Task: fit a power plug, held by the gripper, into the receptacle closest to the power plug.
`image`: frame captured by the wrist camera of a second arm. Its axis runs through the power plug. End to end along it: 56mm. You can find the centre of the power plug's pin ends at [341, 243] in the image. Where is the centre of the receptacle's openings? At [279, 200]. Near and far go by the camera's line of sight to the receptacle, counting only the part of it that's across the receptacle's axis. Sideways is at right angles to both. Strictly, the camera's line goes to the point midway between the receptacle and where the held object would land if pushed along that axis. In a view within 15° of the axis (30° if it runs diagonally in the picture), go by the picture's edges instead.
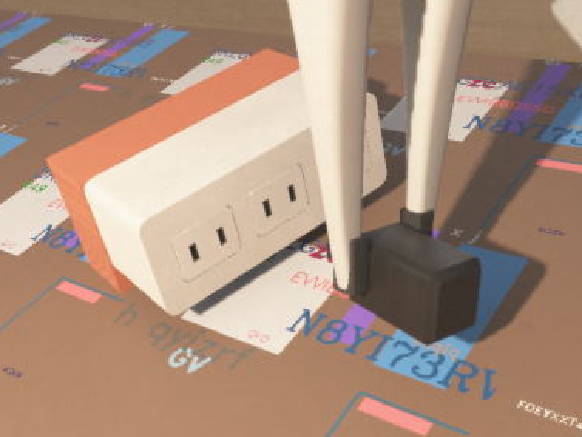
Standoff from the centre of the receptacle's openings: 36.9 mm
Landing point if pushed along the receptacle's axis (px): [279, 208]
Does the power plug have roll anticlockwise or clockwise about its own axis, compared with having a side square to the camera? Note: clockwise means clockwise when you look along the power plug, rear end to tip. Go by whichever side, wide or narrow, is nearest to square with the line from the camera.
Anticlockwise
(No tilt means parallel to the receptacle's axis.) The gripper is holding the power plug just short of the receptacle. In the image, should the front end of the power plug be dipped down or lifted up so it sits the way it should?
up
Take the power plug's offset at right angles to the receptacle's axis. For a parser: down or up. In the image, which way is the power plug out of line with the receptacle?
down
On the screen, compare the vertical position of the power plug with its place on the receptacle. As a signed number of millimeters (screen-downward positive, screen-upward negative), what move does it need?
-2.5 mm
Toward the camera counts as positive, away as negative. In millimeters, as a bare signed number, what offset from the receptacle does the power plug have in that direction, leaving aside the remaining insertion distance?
-2.1
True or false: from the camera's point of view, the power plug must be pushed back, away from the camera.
False
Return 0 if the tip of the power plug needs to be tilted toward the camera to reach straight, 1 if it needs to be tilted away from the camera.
0
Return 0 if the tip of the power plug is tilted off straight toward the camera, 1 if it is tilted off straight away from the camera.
1
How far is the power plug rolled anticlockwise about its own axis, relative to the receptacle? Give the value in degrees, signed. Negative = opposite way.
-17
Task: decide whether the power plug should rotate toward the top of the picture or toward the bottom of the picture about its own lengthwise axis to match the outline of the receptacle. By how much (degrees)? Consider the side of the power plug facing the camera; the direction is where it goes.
Down, 17 degrees
